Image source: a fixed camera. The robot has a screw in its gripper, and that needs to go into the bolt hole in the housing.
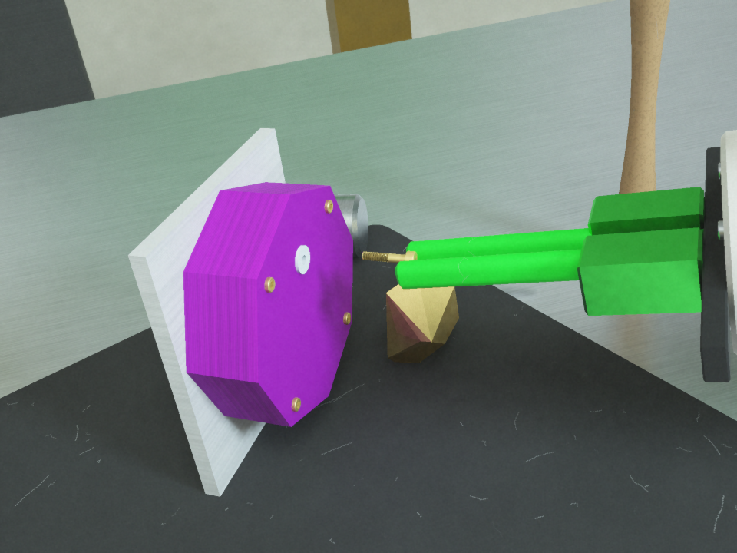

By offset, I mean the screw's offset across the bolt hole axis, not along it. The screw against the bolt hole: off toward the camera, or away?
away
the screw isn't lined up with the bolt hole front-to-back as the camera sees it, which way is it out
back, away from the camera
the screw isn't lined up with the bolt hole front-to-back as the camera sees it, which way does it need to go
forward, toward the camera
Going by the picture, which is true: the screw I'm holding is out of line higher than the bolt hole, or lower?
higher
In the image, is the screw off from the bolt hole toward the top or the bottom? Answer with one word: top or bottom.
top
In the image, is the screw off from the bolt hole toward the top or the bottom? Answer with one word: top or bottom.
top
